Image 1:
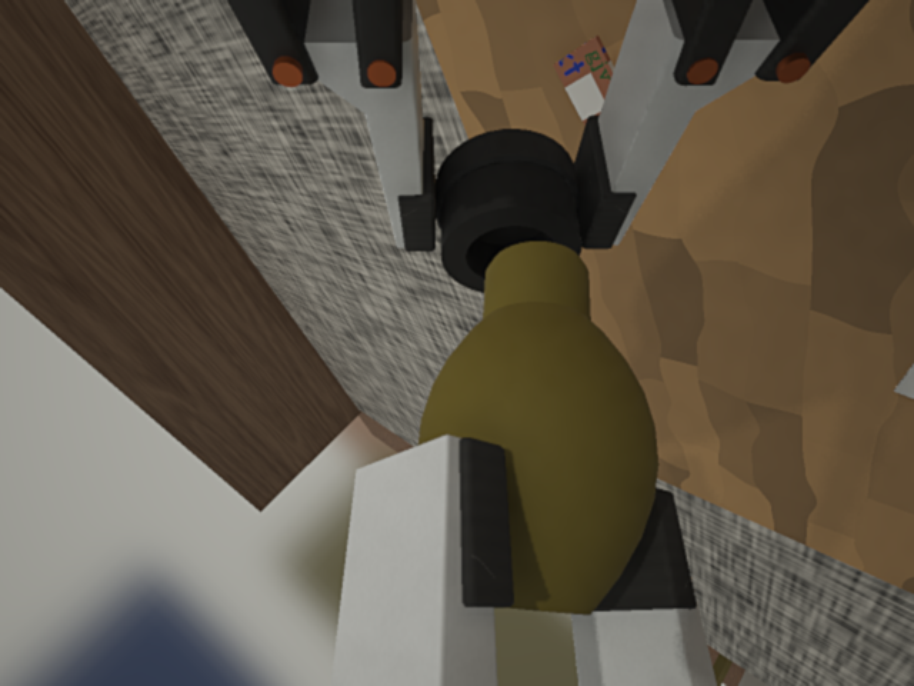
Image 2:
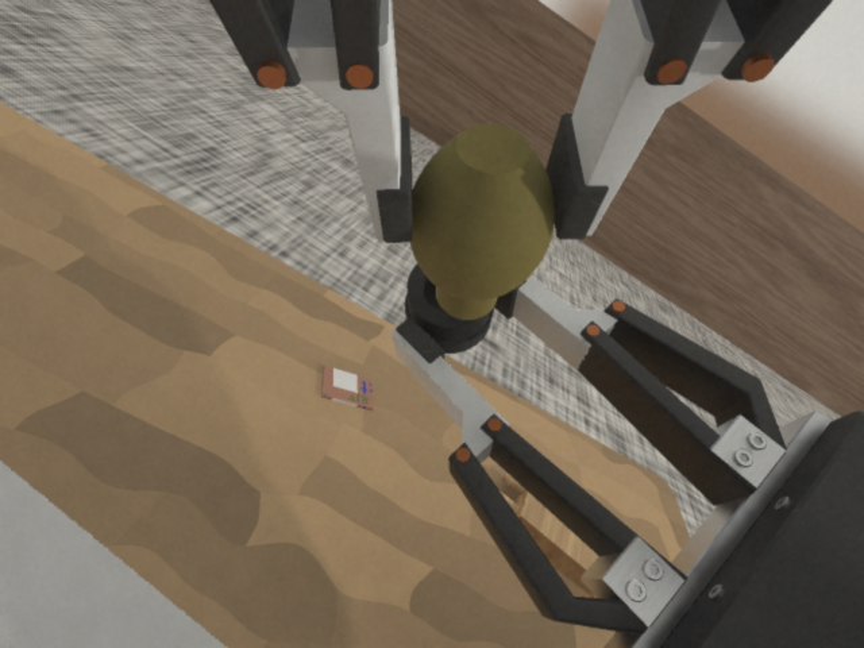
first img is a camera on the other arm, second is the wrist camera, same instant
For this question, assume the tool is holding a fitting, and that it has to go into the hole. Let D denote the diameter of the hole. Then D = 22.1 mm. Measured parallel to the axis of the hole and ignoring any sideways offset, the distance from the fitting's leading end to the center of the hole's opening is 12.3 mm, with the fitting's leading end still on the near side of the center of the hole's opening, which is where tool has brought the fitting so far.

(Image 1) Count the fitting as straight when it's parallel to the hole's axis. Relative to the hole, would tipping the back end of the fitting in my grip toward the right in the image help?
Yes

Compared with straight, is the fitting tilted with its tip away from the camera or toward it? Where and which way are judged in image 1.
It's tilted with its tip toward the camera.

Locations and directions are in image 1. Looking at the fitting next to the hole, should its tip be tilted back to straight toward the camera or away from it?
Its tip should be tilted back away from the camera.

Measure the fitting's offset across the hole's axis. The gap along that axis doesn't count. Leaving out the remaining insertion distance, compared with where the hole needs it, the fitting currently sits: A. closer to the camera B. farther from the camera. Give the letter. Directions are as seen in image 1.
A

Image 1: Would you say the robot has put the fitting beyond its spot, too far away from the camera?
No
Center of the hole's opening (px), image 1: [510, 256]
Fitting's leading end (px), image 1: [536, 269]
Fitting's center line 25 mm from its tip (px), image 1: [535, 376]
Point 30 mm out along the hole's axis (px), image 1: [519, 365]
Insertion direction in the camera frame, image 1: [-0.02, -0.87, 0.48]
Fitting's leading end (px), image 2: [465, 296]
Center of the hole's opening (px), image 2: [450, 287]
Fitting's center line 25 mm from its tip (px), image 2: [473, 252]
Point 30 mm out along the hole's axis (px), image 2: [453, 243]
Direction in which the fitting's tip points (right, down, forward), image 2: [-0.04, 0.52, 0.85]
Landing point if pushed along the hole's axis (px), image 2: [463, 311]
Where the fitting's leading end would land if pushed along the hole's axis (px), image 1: [531, 225]
